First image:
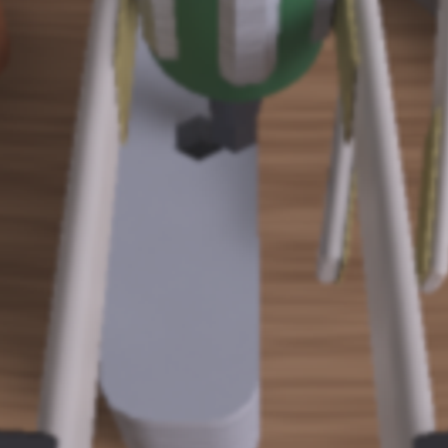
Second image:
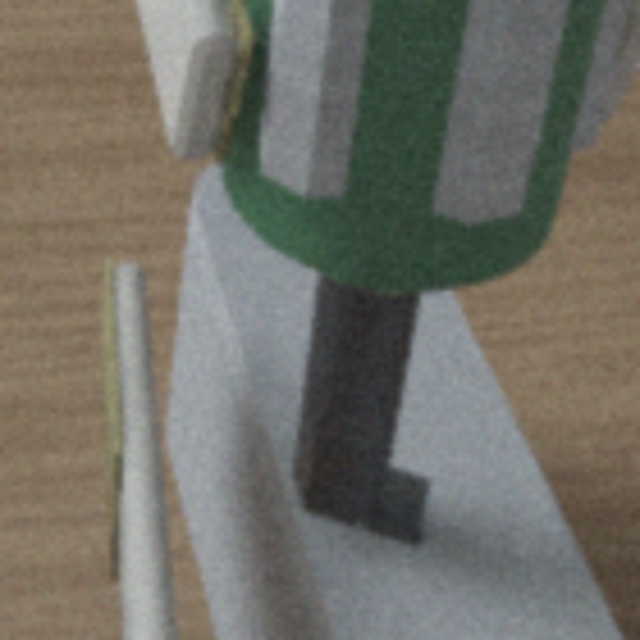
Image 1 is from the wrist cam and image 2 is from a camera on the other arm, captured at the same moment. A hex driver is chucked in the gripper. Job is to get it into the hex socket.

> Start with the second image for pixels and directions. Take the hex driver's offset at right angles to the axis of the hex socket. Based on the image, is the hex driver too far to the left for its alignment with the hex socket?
Yes
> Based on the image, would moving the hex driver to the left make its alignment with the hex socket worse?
Yes
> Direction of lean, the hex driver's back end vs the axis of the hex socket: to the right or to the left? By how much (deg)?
Left, 2 degrees
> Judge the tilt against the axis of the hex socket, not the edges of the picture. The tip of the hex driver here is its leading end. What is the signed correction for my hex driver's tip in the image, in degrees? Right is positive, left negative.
-2°
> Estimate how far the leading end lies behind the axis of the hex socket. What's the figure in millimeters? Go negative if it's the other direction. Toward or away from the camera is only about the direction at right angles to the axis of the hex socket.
-2
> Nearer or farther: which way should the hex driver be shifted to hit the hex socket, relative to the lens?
Farther
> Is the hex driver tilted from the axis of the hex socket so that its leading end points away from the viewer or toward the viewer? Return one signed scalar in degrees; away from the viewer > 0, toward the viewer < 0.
-2
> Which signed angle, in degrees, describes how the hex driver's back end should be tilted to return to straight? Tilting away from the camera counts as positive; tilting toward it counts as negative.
-2°
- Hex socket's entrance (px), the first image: [198, 137]
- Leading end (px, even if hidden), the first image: [235, 133]
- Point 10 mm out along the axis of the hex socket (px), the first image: [195, 107]
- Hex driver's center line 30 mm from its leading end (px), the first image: [235, 37]
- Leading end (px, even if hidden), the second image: [336, 492]
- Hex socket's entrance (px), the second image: [399, 504]
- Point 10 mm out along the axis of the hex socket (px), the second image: [418, 426]
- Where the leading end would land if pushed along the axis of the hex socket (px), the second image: [333, 508]
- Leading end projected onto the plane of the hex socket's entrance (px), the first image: [235, 139]
